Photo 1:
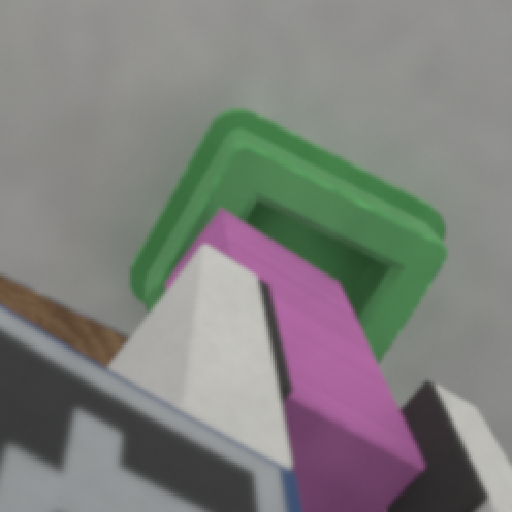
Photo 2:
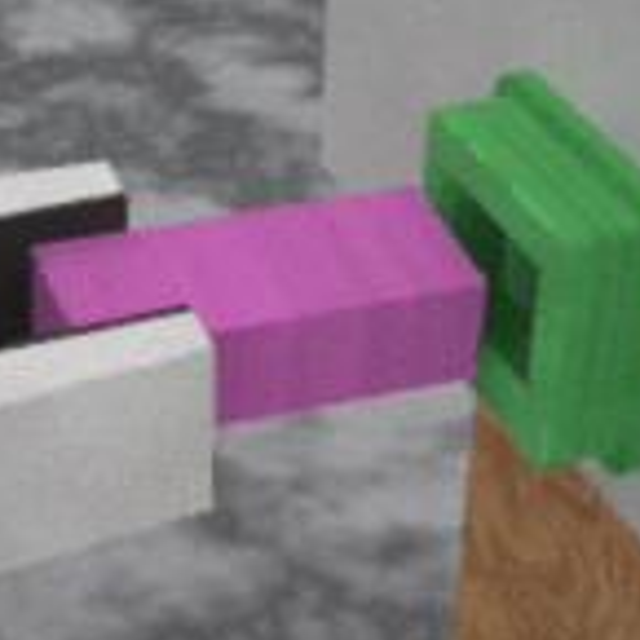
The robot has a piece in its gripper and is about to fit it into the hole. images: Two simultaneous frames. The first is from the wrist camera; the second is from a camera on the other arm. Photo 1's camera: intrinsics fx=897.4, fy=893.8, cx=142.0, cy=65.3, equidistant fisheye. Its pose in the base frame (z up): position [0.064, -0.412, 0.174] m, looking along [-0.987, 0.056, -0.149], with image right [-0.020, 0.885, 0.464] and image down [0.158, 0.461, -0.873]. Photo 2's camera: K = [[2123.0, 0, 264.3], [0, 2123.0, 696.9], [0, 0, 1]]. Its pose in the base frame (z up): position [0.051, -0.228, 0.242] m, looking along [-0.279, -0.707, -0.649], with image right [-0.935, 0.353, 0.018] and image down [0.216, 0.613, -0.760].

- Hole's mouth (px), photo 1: (299, 282)
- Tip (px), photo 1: (252, 282)
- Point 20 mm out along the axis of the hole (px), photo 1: (330, 365)
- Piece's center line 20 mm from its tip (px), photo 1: (274, 366)
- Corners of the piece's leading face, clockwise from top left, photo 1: (220, 206), (338, 281), (282, 351), (165, 281)
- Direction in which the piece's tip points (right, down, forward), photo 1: [0.02, -0.16, 0.99]
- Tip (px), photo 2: (445, 280)
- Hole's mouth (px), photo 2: (483, 286)
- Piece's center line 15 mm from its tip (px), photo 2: (294, 307)
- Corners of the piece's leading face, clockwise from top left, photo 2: (417, 184), (489, 282), (474, 377), (405, 277)
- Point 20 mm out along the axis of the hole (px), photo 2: (276, 323)
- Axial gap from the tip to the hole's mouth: 1.3 mm
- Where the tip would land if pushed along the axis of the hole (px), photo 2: (457, 278)
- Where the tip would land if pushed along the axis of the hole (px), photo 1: (251, 277)
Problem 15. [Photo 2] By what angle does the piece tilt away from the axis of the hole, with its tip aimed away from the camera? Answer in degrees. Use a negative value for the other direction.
0
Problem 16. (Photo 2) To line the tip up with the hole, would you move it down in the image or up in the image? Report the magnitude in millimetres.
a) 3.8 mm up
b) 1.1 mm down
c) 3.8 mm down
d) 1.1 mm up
b
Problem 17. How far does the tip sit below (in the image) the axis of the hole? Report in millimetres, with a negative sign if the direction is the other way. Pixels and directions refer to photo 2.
-1.1
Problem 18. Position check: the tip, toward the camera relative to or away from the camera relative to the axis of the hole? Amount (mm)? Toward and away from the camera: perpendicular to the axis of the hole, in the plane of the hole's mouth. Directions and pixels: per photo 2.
Away, 5.4 mm
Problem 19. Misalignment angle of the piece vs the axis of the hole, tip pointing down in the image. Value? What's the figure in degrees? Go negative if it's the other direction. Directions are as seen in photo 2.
0
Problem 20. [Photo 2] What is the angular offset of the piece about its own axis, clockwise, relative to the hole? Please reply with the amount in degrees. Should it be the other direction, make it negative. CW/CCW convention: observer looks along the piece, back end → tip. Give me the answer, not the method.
6
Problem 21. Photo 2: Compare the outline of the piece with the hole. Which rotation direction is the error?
Clockwise
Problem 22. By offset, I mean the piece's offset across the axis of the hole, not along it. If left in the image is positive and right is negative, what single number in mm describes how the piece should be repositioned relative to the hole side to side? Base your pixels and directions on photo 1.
-4.9 mm
